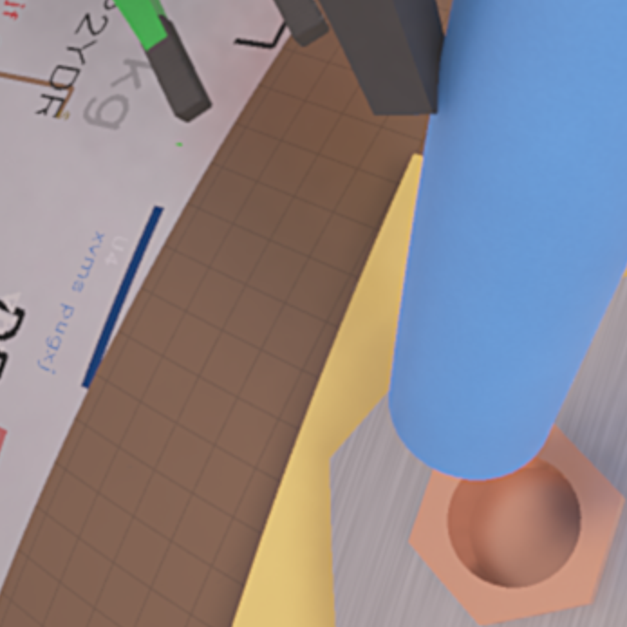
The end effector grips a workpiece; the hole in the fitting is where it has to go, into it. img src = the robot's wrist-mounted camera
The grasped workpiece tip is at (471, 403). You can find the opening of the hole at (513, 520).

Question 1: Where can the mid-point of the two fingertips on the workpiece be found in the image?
(593, 85)
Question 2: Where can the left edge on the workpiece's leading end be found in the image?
(389, 386)
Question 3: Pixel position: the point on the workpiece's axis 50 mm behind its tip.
(519, 239)
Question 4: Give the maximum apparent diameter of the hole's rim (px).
135 px
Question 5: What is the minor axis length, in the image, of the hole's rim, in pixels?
133 px
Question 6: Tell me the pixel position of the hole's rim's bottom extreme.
(510, 588)
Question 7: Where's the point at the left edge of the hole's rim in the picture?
(447, 517)
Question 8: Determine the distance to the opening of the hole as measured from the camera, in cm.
21.4 cm
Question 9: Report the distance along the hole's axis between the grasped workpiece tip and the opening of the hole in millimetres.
Unclear when looking along the axis: roughly 26 to 49 mm. A look from the side would help.
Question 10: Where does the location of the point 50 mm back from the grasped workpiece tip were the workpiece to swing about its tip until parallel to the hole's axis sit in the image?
(378, 312)
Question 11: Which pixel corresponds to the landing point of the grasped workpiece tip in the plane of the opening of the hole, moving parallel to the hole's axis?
(519, 448)
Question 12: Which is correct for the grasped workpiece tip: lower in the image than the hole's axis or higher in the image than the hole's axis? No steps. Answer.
Higher
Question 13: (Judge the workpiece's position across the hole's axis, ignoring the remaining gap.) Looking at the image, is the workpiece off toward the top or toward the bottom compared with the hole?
It's off toward the top of the image.
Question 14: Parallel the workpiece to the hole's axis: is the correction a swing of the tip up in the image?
Yes
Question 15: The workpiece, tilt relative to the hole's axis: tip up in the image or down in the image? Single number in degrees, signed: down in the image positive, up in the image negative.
15
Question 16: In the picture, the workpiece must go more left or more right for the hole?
More left
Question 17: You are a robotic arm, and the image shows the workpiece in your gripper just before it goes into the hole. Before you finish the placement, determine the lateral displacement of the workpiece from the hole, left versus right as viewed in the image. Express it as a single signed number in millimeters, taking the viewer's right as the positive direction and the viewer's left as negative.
+0.8 mm
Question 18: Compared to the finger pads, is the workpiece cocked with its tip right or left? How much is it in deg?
Left, 18 deg
